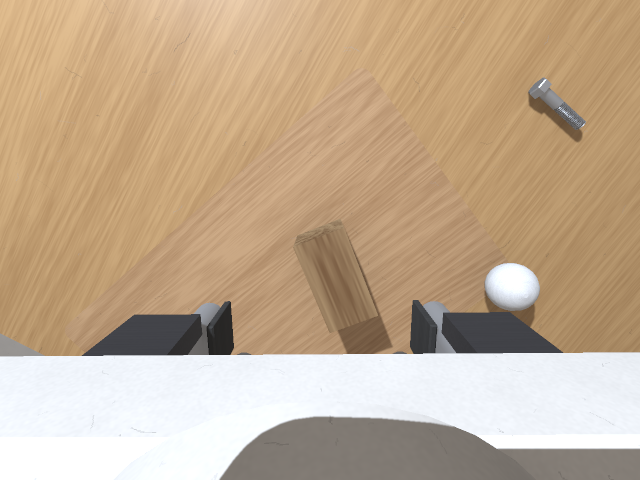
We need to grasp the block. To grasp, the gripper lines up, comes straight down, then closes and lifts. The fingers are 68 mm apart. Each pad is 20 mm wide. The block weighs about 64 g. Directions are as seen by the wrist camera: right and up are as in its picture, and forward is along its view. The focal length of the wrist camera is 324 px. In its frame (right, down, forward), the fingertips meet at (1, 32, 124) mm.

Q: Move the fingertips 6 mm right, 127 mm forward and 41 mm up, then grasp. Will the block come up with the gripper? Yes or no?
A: Yes
